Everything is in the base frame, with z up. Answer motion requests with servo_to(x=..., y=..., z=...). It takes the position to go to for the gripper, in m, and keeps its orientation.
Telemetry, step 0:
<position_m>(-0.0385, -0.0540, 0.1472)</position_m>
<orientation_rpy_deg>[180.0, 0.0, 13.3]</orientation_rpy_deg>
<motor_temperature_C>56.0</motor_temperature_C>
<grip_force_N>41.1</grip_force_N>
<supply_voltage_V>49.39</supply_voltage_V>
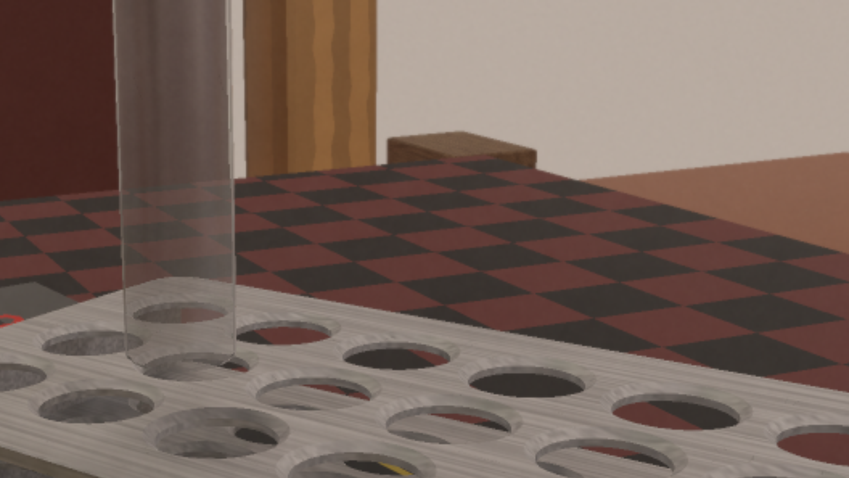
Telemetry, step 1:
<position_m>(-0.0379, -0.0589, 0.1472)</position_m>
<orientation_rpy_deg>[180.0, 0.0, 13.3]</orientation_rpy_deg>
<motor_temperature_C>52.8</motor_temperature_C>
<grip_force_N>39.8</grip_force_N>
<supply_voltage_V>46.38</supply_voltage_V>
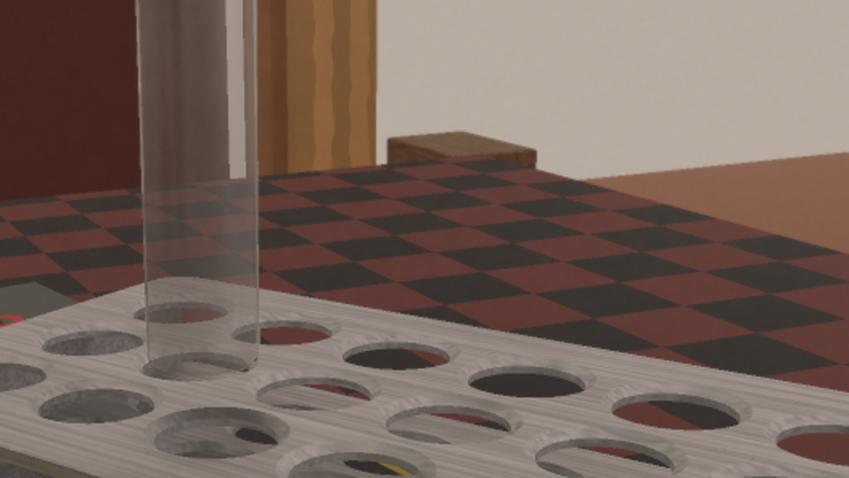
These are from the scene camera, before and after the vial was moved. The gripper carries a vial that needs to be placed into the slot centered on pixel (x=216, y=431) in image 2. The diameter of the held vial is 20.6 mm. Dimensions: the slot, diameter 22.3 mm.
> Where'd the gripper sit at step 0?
(-0.0385, -0.0540, 0.1472)
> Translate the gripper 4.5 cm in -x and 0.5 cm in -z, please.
servo_to(x=-0.0829, y=-0.0589, z=0.1422)
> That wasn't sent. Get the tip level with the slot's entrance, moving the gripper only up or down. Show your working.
Now at (-0.0379, -0.0589, 0.1472)
Move by (0.0000, 0.0000, -0.0097)
x: -0.0379 + 0.0000 = -0.0379
y: -0.0589 + 0.0000 = -0.0589
z: 0.1472 - 0.0097 = 0.1375
Answer: servo_to(x=-0.0379, y=-0.0589, z=0.1375)
